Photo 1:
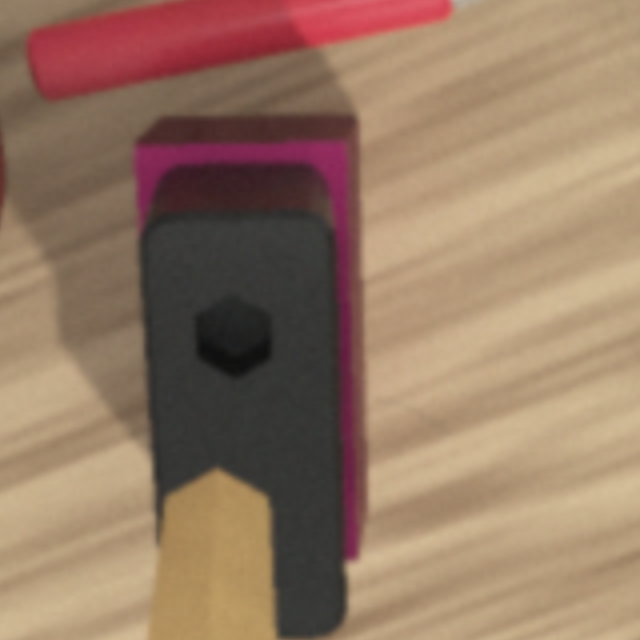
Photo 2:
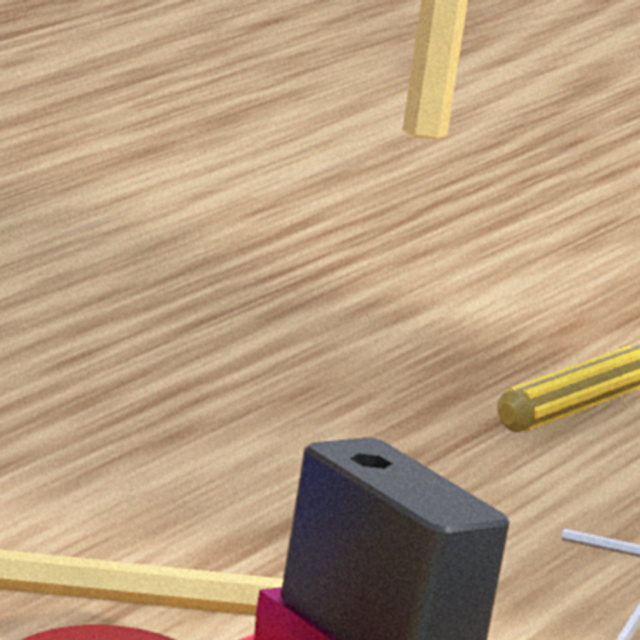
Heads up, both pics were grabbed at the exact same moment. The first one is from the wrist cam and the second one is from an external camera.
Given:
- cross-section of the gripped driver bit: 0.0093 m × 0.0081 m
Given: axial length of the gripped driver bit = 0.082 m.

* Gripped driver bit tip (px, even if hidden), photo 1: [217, 524]
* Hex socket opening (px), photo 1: [234, 337]
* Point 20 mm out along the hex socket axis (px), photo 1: [230, 381]
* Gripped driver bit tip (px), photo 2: [424, 134]
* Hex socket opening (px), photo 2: [371, 461]
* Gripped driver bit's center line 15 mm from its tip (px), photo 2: [435, 62]
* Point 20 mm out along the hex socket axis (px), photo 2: [386, 373]
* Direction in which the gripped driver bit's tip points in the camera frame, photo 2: [-0.14, 0.94, 0.31]
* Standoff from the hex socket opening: 72 mm
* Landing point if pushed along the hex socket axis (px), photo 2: [368, 459]
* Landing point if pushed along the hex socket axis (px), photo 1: [233, 327]
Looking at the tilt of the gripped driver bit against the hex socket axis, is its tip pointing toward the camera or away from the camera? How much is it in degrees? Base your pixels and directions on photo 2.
3° toward
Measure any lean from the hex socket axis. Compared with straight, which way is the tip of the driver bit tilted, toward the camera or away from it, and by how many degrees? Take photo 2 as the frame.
Toward the camera, 3°
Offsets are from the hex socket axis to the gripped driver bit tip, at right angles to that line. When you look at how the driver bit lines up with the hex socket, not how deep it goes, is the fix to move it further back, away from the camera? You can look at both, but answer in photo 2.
No
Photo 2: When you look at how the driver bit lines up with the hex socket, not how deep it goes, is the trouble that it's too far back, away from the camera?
Yes
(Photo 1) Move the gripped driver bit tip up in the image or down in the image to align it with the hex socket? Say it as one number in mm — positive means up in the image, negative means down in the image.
-1
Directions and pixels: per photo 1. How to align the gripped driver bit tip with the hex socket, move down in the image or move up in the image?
Down
